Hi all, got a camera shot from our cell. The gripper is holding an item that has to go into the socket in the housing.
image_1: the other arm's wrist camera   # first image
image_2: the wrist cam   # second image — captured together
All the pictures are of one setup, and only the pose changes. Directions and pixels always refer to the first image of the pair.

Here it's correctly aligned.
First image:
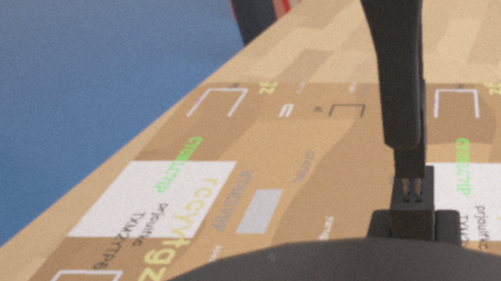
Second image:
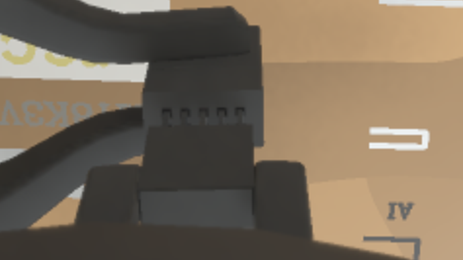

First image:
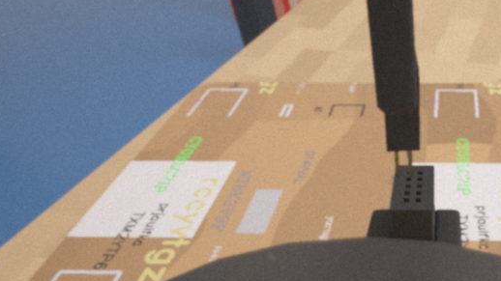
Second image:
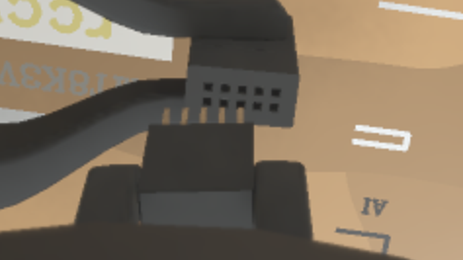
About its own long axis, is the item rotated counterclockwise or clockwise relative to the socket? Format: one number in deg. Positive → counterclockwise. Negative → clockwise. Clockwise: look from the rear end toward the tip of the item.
6.7
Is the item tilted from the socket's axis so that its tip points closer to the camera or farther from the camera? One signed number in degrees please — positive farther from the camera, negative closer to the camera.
0.2
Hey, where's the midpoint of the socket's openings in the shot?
(413, 185)
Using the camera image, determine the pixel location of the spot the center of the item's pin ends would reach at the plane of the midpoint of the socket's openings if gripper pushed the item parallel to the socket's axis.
(405, 200)

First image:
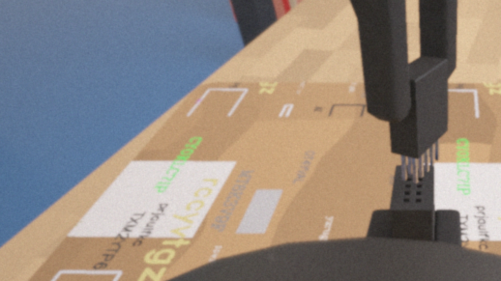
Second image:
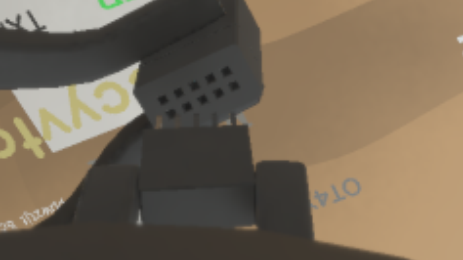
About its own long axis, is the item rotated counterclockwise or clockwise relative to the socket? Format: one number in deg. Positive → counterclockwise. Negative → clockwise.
-25.3
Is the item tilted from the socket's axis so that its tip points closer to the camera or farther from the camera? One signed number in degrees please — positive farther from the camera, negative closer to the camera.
-3.5
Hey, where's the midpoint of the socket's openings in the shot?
(413, 185)
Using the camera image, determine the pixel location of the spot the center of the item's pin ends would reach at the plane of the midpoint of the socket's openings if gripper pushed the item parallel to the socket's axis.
(422, 188)
